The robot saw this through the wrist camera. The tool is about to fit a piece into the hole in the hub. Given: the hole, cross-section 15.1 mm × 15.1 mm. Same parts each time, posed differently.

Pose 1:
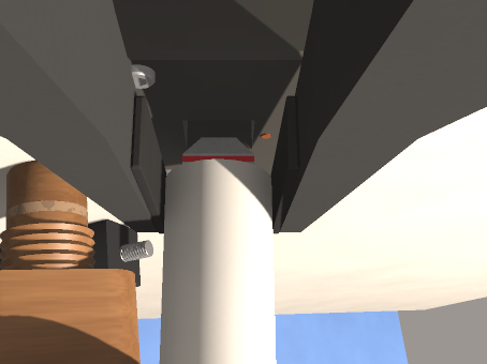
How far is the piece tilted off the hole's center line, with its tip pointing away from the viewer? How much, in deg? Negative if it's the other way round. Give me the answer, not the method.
0
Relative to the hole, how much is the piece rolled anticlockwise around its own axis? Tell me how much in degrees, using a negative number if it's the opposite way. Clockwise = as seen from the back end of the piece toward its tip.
0
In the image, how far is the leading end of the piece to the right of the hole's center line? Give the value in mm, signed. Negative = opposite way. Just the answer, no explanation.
0.0
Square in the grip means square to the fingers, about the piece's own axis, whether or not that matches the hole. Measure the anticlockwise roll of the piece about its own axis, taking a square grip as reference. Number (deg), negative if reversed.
0
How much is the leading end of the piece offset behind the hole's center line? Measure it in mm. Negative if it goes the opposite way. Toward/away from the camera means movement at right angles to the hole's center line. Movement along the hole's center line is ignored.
0.0
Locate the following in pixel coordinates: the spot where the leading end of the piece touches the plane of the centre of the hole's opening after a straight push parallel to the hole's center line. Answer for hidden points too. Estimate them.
[219, 135]
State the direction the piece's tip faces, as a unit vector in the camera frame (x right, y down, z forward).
[0.00, -0.95, 0.31]

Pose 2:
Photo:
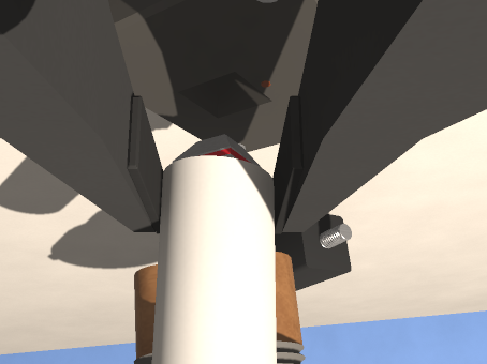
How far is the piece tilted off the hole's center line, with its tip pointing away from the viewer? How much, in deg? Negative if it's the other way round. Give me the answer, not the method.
2
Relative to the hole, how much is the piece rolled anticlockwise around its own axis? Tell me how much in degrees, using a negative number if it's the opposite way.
-3
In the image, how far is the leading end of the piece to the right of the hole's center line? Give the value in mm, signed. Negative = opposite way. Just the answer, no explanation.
-1.2
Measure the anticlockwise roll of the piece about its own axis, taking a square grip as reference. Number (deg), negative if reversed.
32
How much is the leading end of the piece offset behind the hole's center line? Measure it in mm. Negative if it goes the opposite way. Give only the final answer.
2.8
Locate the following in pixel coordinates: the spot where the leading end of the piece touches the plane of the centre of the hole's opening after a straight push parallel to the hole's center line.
[220, 102]
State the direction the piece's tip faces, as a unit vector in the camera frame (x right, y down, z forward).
[0.01, -0.93, 0.36]

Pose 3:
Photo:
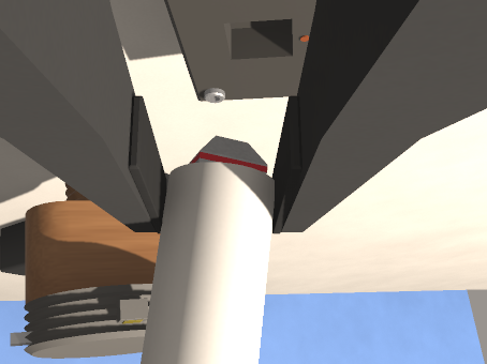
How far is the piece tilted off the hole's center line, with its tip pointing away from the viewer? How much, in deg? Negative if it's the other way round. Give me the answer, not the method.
-2
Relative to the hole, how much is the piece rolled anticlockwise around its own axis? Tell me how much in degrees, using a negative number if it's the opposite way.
-24
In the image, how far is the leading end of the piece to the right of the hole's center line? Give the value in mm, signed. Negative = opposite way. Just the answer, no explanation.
-7.7
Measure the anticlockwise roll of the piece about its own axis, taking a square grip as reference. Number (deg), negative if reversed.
-18
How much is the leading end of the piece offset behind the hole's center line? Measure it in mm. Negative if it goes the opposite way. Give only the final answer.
-0.4
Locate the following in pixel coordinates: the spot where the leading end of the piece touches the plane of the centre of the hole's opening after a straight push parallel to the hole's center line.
[226, 40]
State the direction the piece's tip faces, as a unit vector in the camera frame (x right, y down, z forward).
[0.12, -0.95, 0.27]

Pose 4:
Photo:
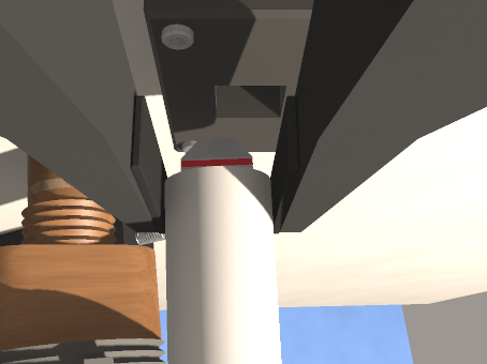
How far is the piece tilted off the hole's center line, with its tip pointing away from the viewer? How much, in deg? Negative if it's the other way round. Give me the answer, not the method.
-5
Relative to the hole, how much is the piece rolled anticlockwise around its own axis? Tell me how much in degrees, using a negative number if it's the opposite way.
0
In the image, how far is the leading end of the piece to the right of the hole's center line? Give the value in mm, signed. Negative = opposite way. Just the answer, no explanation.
-7.4
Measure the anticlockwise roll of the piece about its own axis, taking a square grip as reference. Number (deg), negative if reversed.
0
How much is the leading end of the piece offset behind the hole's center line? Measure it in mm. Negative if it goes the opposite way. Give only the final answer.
-0.1
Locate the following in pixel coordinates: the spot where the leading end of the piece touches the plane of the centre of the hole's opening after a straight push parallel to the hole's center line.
[216, 102]
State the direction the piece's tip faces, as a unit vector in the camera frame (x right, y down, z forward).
[-0.04, -0.97, 0.23]

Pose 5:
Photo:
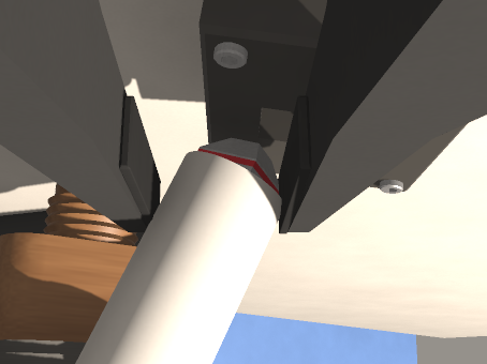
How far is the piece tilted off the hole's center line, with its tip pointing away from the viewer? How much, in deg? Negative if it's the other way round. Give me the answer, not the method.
0
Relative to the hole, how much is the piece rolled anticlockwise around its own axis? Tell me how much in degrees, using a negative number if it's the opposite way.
28
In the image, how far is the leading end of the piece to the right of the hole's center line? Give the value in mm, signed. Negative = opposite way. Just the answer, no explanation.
-8.6
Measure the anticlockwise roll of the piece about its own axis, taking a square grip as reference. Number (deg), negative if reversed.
28
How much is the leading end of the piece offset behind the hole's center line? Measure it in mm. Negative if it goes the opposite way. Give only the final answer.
4.5
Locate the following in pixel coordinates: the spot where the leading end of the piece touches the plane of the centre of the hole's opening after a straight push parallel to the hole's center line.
[254, 132]
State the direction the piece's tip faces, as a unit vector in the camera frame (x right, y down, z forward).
[0.43, -0.86, 0.26]

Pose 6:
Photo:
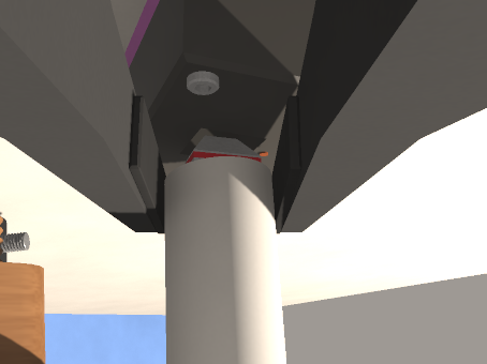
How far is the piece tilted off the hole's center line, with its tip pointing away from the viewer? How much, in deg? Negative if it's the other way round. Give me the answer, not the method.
2
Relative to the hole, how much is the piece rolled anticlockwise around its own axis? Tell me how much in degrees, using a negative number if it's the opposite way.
2
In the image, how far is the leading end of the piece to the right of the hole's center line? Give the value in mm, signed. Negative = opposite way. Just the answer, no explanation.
-1.3
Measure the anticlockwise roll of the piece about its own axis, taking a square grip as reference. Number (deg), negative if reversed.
-19
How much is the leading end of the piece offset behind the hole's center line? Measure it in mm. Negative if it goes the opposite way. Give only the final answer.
-2.3
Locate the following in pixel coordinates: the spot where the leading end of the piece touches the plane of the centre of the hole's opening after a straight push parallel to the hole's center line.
[215, 142]
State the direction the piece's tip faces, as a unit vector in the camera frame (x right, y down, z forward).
[-0.05, -0.94, 0.34]

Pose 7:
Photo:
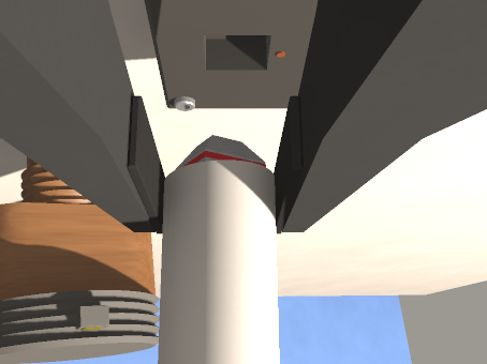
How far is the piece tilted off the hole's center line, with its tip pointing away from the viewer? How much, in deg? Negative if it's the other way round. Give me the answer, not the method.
0
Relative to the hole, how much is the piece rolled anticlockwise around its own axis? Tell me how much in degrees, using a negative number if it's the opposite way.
-31
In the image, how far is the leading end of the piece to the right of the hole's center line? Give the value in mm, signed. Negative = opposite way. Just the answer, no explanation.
-4.1
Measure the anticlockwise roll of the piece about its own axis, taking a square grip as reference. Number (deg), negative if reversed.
-31
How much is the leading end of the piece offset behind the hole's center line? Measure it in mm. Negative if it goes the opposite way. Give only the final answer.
-1.9
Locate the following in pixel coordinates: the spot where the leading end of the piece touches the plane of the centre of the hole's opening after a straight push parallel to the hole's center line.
[219, 49]
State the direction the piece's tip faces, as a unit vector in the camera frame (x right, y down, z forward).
[0.00, -0.95, 0.31]

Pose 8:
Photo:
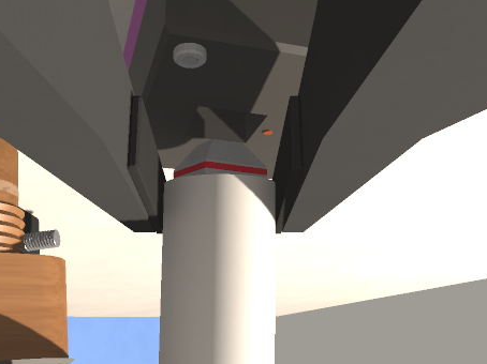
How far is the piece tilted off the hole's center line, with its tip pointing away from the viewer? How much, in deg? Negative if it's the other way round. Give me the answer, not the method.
-10
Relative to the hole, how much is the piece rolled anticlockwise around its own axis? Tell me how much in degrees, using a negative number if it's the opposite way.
-14
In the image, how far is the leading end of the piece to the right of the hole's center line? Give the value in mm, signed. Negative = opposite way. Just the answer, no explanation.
-0.9
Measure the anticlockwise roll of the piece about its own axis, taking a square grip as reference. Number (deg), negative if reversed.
-31
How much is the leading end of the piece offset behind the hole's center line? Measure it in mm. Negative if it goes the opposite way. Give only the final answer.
-1.8
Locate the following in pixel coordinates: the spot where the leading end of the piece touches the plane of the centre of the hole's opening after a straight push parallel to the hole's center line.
[219, 122]
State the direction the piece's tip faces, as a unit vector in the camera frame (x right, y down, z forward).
[0.01, -0.99, 0.14]
